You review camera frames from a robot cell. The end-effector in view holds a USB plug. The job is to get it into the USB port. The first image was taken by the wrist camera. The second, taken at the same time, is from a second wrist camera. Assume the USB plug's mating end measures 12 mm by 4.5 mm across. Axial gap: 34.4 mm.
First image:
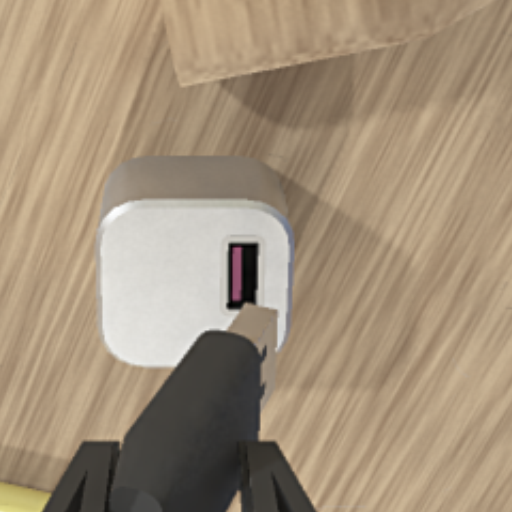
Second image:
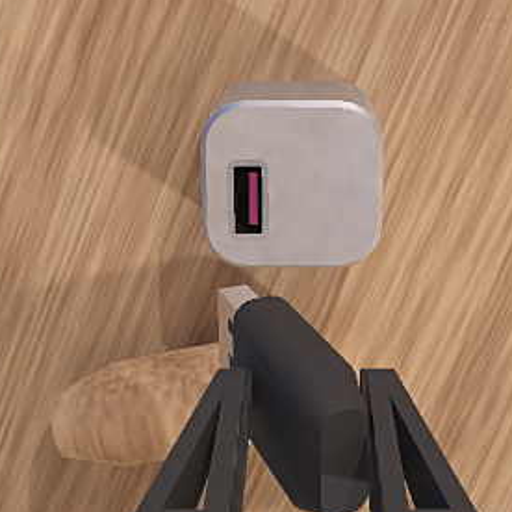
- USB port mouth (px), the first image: (242, 276)
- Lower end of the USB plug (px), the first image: (260, 346)
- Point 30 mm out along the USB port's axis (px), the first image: (254, 379)
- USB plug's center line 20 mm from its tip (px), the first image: (204, 433)
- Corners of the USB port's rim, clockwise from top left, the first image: (227, 241), (259, 241), (256, 310), (226, 310)
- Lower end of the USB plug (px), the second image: (233, 325)
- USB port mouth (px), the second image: (248, 200)
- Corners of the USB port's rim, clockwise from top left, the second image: (233, 166), (261, 166), (262, 233), (234, 233)
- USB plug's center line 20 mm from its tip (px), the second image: (283, 387)
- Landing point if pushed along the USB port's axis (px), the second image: (247, 243)
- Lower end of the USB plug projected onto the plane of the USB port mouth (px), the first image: (245, 231)
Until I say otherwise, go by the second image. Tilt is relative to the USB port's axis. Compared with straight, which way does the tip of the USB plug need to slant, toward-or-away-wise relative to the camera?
Toward the camera
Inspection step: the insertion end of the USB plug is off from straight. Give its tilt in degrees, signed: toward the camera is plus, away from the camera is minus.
-5°
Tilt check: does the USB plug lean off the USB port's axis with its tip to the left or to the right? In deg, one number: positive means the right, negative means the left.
-22
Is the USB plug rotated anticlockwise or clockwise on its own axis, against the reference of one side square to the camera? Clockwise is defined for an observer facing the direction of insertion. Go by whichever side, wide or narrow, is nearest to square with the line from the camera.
Clockwise
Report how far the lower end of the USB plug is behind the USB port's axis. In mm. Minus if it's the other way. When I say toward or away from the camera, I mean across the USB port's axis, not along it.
8
